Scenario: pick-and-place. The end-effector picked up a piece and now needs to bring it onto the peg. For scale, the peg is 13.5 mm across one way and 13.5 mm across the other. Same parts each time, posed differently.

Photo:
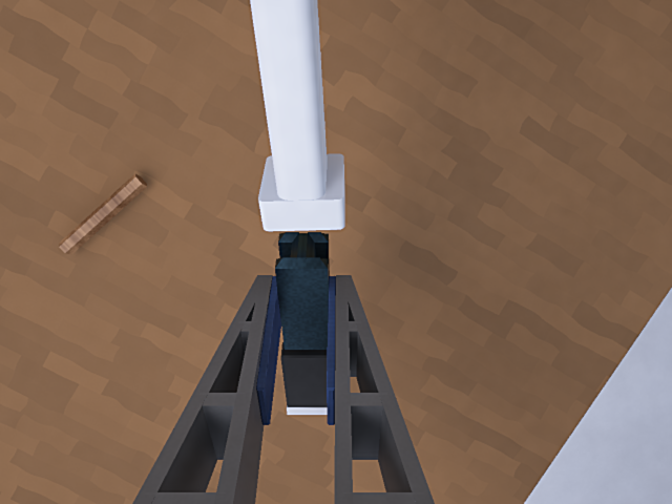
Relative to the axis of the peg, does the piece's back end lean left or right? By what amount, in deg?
2° left

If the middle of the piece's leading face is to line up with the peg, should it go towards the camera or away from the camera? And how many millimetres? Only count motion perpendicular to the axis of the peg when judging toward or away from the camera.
0.4 mm towards

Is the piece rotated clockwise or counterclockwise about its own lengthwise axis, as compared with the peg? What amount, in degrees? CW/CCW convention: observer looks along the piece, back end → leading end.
0°
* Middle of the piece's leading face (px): (306,206)
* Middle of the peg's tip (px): (302,245)
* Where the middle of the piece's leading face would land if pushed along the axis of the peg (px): (308,243)

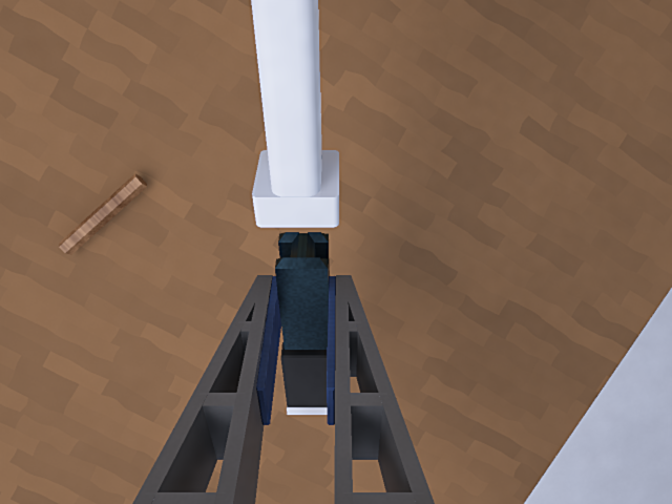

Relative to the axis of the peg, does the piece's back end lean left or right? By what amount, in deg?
0°

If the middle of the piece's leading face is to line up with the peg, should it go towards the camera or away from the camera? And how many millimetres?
0.0 mm

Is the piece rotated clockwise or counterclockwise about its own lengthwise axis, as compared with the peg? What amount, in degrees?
0°
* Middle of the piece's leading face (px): (299,202)
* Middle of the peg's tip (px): (302,245)
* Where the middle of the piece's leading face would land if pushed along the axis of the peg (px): (302,245)

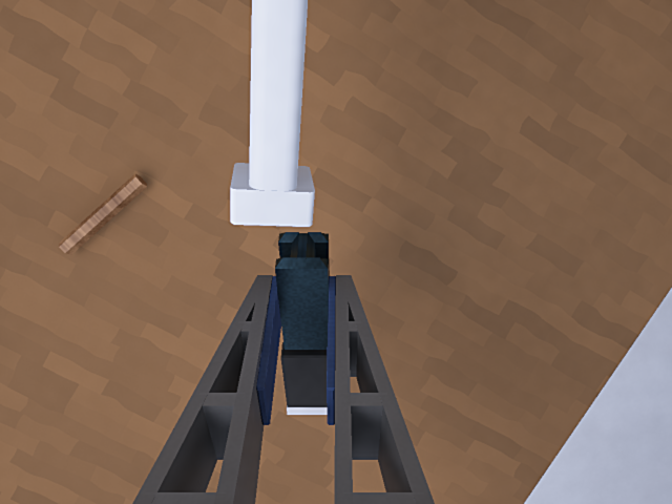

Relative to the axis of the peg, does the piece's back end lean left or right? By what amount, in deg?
7° right

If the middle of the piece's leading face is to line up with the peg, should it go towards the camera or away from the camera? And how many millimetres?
2.3 mm towards

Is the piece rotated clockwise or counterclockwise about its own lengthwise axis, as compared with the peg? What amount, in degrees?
6° counterclockwise
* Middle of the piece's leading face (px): (271,210)
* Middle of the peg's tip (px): (302,245)
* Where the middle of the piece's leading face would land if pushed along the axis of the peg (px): (275,241)

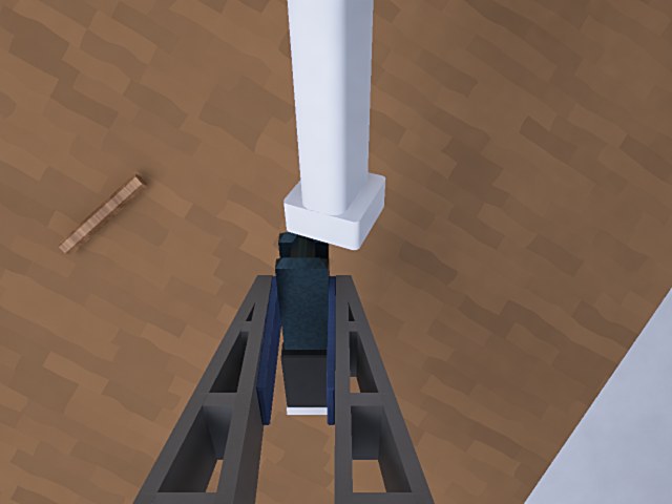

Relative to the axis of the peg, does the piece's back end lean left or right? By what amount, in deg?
1° left

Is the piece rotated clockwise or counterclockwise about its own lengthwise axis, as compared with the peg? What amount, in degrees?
24° clockwise
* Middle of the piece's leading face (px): (336,217)
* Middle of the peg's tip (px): (302,245)
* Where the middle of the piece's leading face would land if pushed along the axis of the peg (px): (336,244)

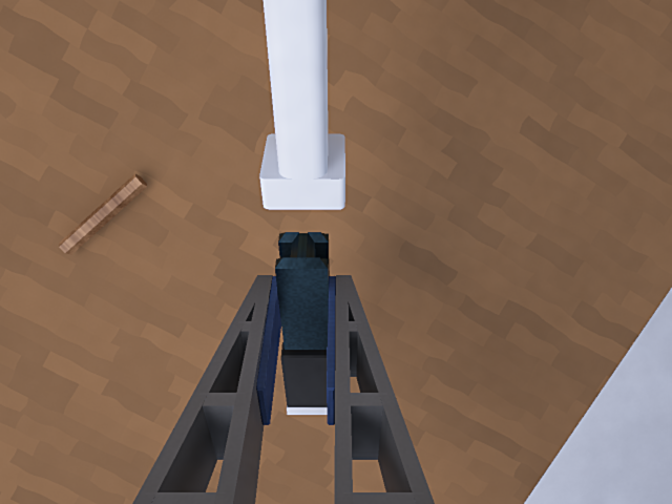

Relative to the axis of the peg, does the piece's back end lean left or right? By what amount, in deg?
0°

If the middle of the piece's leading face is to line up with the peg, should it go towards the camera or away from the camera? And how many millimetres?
3.9 mm towards

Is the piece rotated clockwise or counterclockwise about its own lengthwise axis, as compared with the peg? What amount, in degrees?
0°
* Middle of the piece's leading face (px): (305,185)
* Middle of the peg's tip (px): (302,245)
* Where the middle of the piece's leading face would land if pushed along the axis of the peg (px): (308,234)

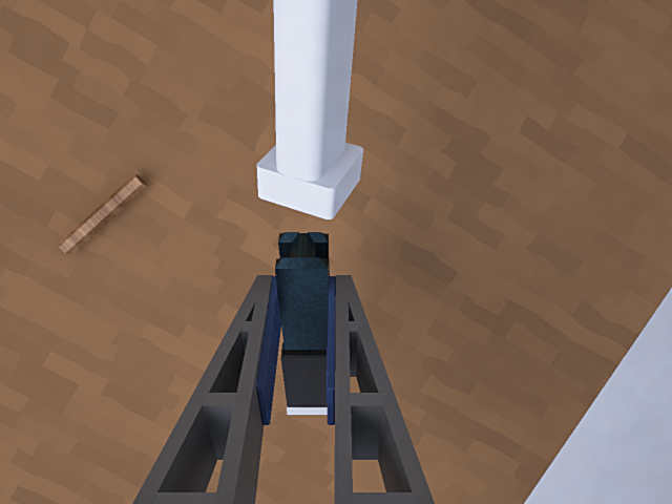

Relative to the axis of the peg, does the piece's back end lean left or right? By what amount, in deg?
4° right

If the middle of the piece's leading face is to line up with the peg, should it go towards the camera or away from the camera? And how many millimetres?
1.6 mm towards

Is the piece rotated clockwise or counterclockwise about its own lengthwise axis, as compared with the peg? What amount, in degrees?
23° clockwise
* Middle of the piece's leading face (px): (310,187)
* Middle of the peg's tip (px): (302,245)
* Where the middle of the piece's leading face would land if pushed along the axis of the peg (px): (313,240)

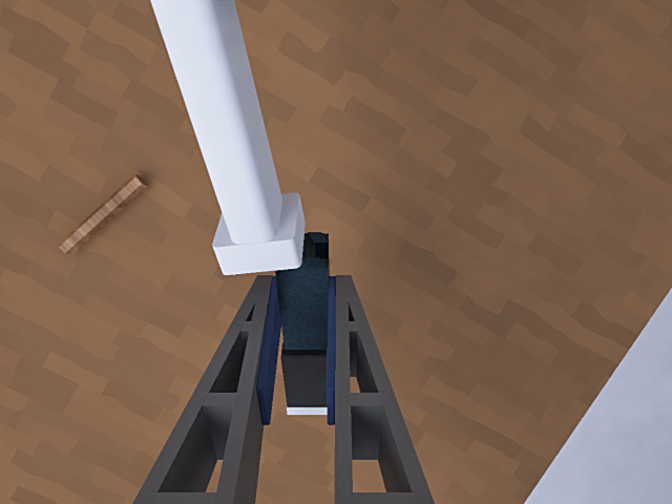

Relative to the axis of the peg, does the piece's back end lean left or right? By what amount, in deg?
7° left

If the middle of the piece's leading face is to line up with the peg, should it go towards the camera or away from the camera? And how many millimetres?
3.6 mm away

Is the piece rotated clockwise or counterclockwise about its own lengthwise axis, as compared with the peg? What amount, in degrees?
0°
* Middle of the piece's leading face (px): (265,246)
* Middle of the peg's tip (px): (302,245)
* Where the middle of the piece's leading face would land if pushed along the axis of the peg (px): (267,258)

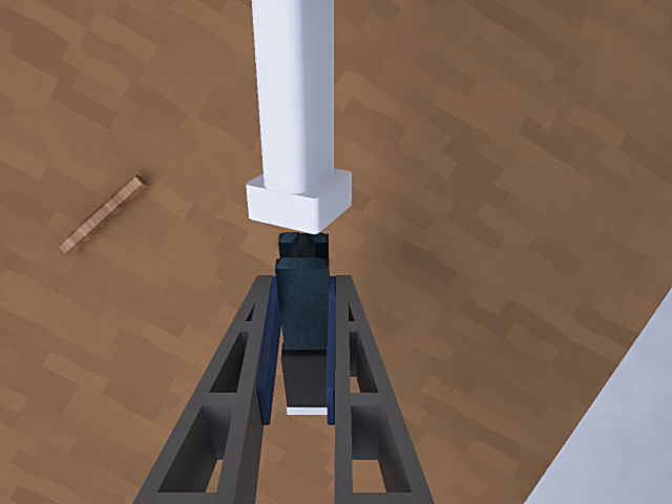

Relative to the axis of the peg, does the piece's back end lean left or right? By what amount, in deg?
2° right

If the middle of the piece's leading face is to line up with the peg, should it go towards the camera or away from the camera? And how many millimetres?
0.4 mm away

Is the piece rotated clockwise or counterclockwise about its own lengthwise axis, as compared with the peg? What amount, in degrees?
27° clockwise
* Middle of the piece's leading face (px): (301,211)
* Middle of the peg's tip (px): (302,245)
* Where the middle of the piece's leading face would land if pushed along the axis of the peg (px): (303,246)
